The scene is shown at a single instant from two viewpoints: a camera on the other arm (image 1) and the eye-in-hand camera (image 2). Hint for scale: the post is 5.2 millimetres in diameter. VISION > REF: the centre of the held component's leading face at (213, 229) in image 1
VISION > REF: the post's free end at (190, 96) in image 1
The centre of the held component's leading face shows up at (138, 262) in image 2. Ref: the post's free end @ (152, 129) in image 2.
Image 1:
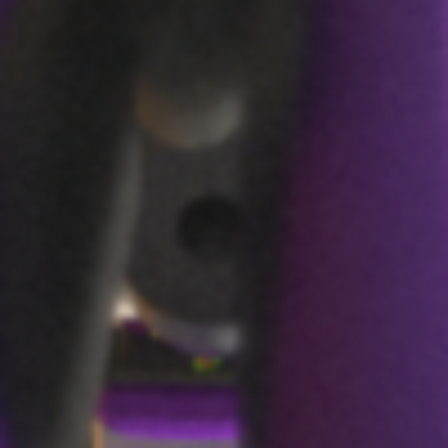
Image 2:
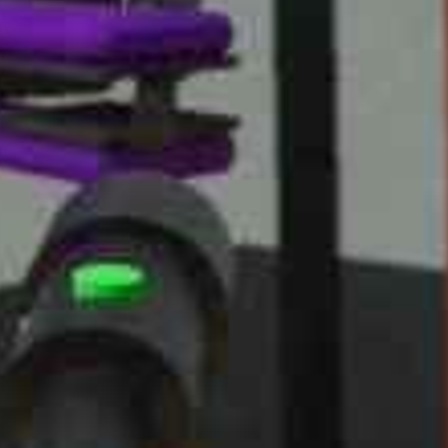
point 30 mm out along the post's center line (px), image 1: (189, 174)
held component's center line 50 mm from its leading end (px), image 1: (208, 304)
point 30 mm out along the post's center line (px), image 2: (146, 189)
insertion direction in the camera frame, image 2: [0.01, -0.02, 1.00]
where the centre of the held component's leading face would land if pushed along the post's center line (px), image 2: (153, 113)
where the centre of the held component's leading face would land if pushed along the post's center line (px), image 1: (228, 95)
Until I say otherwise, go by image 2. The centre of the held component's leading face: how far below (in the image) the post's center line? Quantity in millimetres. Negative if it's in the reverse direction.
-1.8
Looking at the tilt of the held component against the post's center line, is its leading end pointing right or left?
right
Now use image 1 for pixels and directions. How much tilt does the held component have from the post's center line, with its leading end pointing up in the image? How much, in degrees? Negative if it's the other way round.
2.7
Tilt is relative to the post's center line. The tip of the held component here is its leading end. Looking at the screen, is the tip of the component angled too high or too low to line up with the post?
Too high
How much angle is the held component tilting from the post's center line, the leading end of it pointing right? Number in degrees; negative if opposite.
-0.2
